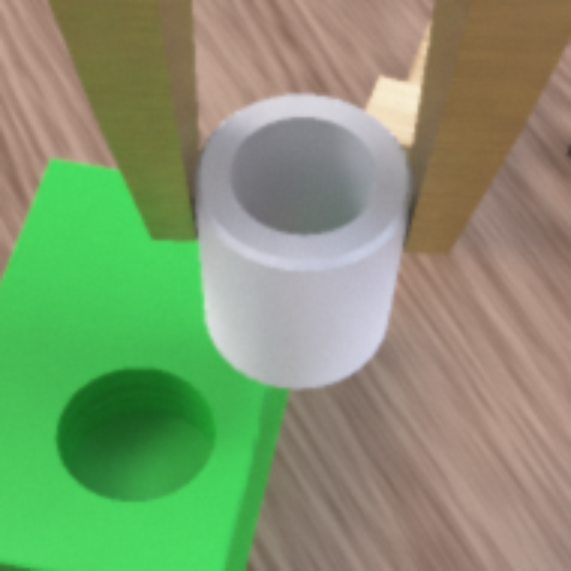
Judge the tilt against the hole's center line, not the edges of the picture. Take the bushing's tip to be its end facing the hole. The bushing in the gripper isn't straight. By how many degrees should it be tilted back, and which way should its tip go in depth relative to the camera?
4°, tip toward the camera

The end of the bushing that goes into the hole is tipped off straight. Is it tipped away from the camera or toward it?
away

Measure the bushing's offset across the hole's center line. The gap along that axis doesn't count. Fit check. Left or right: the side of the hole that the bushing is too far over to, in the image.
Right

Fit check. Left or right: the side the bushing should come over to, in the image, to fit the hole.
Left

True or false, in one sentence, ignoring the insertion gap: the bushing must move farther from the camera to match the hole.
False, it must not move farther from the camera.
